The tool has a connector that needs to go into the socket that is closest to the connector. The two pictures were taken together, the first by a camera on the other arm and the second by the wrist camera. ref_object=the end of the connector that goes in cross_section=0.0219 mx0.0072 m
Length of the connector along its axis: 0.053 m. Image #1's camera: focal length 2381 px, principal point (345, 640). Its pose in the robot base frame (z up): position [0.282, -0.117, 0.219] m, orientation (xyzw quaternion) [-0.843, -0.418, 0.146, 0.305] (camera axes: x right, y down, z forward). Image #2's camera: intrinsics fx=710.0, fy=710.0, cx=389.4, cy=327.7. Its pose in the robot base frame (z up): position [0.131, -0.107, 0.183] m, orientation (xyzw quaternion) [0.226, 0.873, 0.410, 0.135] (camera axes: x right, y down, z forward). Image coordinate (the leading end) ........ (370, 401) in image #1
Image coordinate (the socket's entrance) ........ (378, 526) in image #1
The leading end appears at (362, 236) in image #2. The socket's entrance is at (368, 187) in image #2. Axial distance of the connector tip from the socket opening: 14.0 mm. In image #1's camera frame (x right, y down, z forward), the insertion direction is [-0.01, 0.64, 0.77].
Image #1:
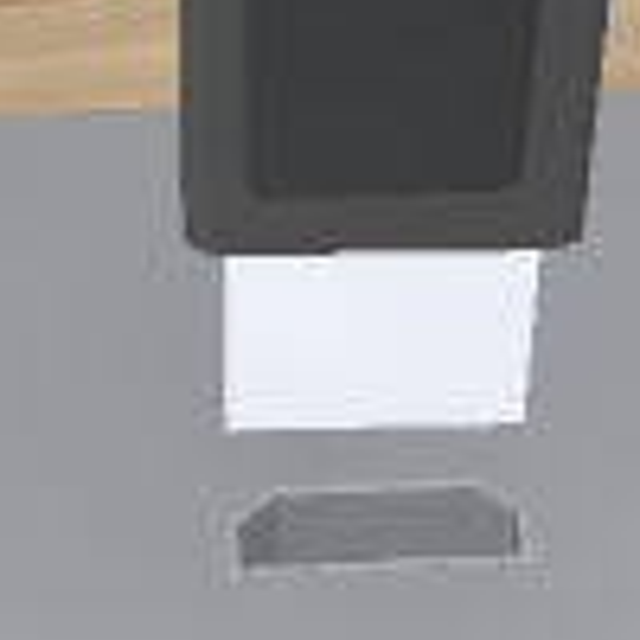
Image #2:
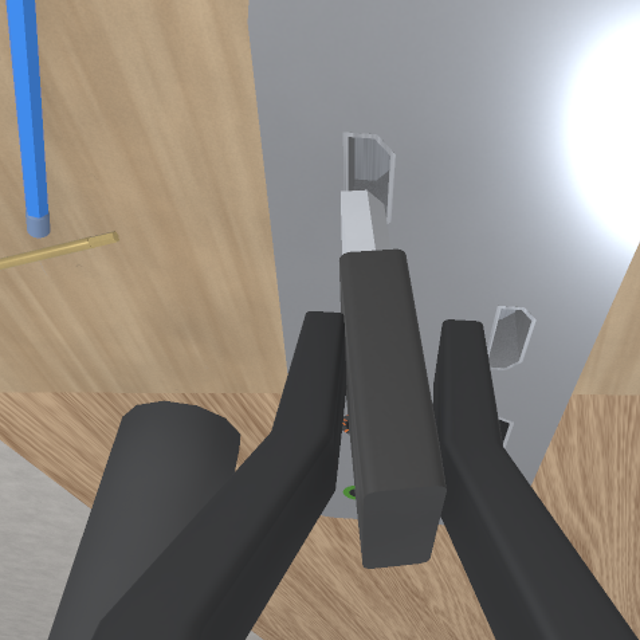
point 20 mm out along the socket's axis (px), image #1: (383, 341)
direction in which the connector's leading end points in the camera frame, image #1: [-0.03, 0.76, 0.65]
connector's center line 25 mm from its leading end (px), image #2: (377, 354)
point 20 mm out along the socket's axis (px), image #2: (360, 264)
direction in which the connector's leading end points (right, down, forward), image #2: [-0.12, -0.80, 0.59]
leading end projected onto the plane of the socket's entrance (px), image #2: (367, 184)
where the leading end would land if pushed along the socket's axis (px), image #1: (367, 528)
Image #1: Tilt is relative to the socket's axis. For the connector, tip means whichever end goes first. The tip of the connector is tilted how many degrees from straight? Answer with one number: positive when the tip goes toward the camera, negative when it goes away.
+10°
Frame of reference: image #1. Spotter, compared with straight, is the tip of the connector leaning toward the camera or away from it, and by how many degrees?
Toward the camera, 10°
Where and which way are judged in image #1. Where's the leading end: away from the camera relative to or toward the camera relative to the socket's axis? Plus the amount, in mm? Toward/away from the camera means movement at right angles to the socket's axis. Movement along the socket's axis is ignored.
0.2 mm toward
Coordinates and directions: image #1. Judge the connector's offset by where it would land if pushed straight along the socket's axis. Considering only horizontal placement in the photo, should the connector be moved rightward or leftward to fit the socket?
It should be moved rightward.
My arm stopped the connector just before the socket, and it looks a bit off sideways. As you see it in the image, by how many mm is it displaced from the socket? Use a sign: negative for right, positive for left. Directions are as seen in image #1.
+0.8 mm
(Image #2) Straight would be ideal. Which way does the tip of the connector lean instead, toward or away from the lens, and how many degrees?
Toward the lens, 2°
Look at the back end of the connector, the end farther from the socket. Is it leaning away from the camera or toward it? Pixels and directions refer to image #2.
Away
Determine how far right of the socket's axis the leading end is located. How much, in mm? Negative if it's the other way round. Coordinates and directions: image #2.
-0.2
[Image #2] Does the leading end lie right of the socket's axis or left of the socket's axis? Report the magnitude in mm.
0.2 mm left
